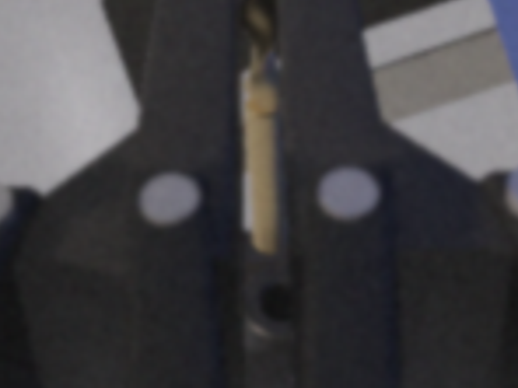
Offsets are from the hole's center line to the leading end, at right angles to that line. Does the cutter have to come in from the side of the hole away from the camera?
Yes
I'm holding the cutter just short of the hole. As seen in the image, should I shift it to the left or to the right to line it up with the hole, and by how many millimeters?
To the right, 1 mm
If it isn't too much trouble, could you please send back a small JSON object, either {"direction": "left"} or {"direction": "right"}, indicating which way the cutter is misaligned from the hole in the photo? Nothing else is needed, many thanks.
{"direction": "left"}
